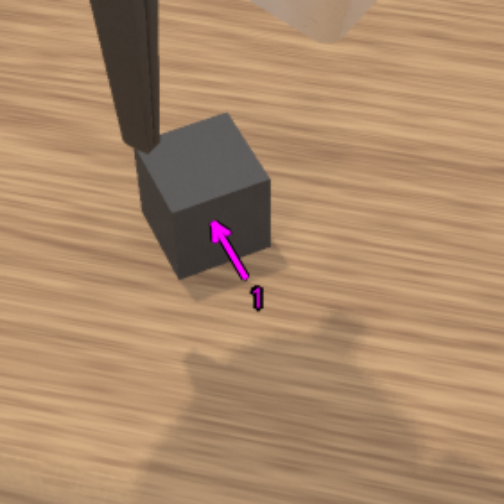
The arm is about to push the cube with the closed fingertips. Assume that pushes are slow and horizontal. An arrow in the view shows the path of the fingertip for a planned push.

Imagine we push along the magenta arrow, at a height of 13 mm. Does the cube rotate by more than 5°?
No
